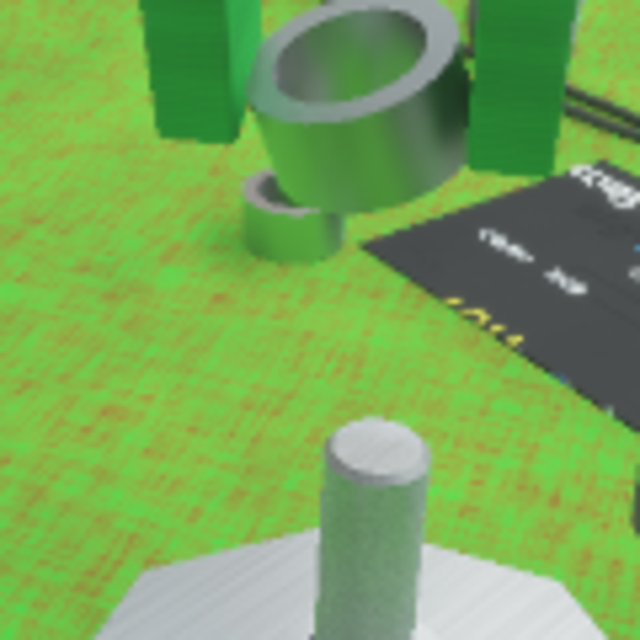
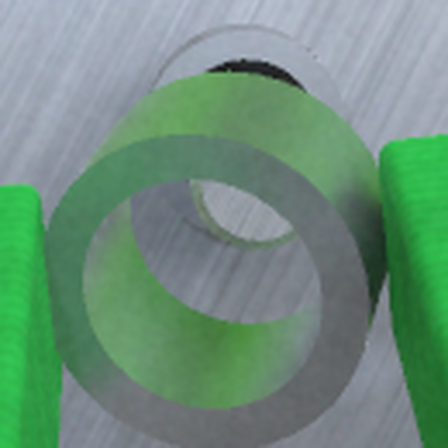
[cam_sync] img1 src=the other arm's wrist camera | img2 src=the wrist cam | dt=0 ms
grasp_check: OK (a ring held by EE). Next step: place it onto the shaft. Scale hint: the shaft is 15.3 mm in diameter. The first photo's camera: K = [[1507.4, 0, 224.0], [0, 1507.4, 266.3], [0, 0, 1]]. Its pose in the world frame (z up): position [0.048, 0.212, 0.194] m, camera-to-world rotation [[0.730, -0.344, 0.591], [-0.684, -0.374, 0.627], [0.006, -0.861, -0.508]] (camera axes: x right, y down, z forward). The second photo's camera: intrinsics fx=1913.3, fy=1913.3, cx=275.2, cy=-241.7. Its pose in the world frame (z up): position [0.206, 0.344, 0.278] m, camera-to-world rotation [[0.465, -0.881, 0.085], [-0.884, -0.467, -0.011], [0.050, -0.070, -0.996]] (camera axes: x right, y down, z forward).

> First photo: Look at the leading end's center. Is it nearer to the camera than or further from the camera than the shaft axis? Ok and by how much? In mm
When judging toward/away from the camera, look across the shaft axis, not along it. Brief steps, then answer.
Leading end at (377, 146), shaft at (377, 445)
Gap along the axis ≈ 44.8 mm
Pushed straight on, it lands at (359, 426)
Its miss has a component of 17.6 px further from the camera
Scale that way ≈ 4.2 px/mm
Offset = 17.6 / 4.2 = 4.2 mm
Answer: Further, 4.2 mm
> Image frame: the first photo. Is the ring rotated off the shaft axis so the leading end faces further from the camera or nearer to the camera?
Further
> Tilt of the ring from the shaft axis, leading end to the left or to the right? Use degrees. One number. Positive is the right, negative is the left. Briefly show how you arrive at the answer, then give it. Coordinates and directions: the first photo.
Leading end at (377, 146)
10 mm back along its center line: (358, 84)
If it were straight, that would be at (381, 75)
The difference has a component of 22.7 px to the left
At about 8.0 px/mm, that's 22.7 / 8.0 = 2.8 mm
Its back end leans asin(2.8 / 10) = 16° that way, so its leading end points to the right
Answer: +16
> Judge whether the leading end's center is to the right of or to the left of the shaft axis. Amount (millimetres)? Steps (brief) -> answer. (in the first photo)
Leading end at (377, 146), shaft at (377, 445)
Gap along the axis ≈ 44.8 mm
Pushed straight on, it lands at (359, 426)
Its miss has a component of 19.5 px to the left
Scale that way ≈ 7.03 px/mm
Offset = 19.5 / 7.03 = 2.8 mm
Answer: Left, 2.8 mm
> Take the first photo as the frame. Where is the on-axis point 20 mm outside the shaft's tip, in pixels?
(385, 327)
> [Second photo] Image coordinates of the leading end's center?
(239, 219)
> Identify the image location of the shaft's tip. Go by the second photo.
(259, 182)
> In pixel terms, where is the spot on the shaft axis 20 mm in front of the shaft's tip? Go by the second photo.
(267, 212)
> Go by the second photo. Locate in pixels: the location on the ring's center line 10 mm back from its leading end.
(213, 269)
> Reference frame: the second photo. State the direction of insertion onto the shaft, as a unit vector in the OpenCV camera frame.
[-0.05, 0.07, 1.00]
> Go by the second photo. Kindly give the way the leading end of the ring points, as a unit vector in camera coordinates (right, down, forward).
[0.19, -0.19, 0.96]
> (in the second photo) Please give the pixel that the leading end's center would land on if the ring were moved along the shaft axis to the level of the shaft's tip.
(226, 150)
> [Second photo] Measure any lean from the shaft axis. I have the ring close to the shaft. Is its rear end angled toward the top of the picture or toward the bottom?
Bottom
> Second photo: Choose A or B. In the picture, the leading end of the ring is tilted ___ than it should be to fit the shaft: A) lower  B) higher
B
